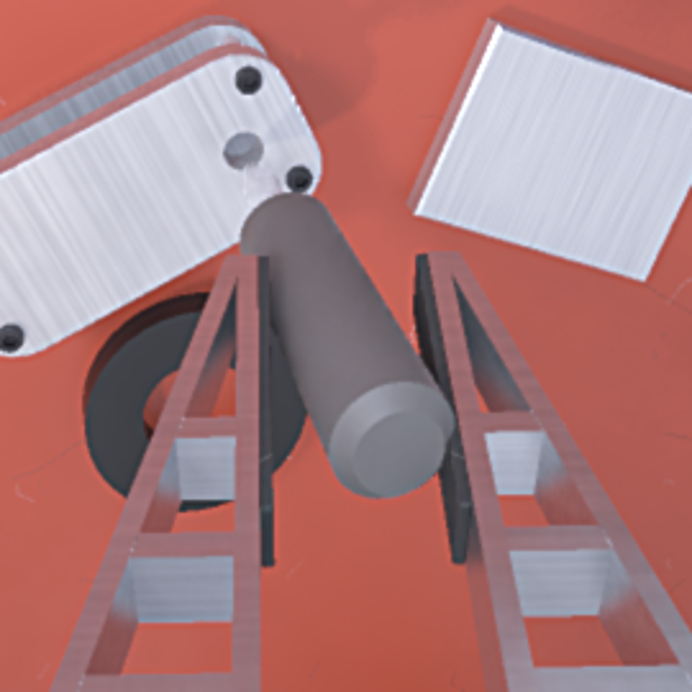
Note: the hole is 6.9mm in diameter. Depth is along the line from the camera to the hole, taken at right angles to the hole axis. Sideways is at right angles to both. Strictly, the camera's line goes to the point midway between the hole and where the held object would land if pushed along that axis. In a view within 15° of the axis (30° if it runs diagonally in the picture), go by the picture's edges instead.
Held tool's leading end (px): (248, 162)
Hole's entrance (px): (243, 151)
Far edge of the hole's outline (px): (252, 167)
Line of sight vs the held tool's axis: 28°
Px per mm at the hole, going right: 6.1
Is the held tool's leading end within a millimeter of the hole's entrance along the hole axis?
No
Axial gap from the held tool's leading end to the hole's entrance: 3.7 mm
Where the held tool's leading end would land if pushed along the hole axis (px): (243, 153)
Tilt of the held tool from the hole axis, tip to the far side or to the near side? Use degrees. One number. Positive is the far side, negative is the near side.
0
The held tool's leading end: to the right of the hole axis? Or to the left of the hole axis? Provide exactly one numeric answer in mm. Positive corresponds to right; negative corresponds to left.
-0.2
